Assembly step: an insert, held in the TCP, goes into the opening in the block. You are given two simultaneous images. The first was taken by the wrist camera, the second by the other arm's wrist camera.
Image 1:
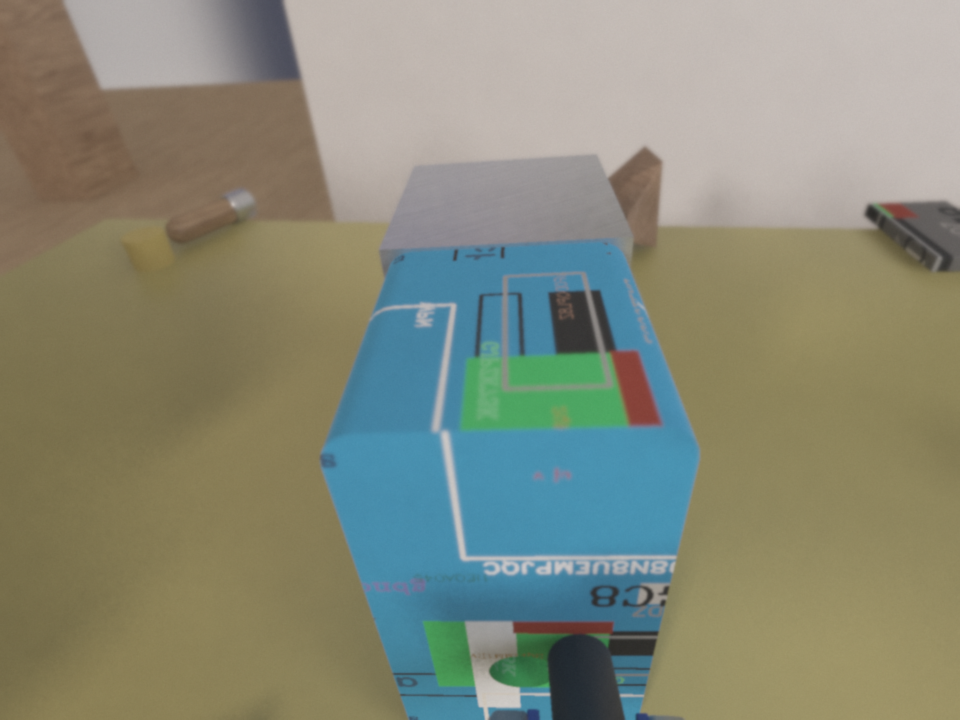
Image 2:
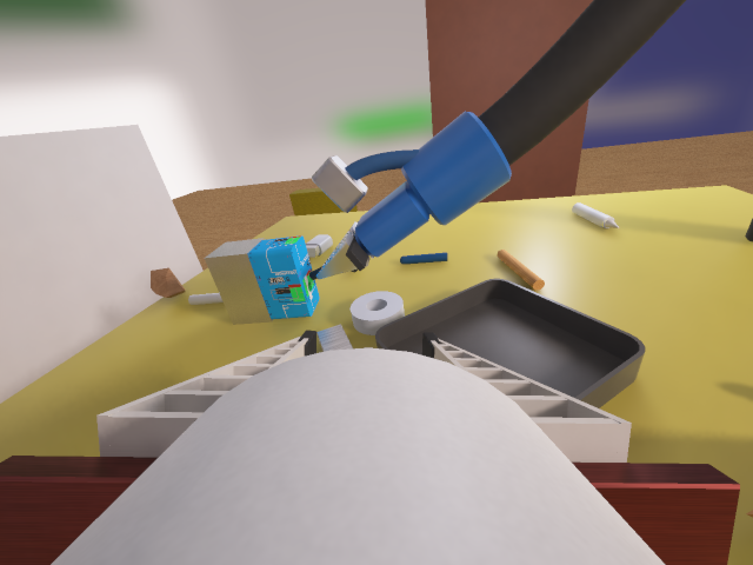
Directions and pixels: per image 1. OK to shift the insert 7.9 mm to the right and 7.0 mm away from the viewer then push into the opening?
Not yet. That move goes the wrong way. Tilt the insert's back end 21.8° away from the viewer, pivoting on its tip. Shift the insert 7.9 mm to the left and 7.0 mm away from the viewer. Then guide it straight in.
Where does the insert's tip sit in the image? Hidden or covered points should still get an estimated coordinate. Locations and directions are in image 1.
[579, 660]
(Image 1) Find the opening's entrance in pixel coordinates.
[522, 672]
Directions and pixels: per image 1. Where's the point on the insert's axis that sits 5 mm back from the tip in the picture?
[584, 691]
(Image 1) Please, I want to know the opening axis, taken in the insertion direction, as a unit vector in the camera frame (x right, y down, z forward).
[0.04, -0.60, 0.80]
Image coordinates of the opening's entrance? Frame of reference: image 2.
[309, 286]
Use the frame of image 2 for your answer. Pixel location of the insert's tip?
[311, 276]
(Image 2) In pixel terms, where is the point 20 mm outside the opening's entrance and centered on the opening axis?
[329, 285]
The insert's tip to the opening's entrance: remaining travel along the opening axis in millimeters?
1.7 mm
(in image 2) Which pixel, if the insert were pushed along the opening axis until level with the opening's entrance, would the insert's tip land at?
[310, 276]
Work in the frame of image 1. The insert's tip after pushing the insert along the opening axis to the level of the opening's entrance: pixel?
[577, 647]
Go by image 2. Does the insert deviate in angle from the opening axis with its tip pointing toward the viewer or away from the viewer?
away
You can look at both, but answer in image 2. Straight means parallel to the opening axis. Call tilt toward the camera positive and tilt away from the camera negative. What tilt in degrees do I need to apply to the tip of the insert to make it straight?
+10.0°
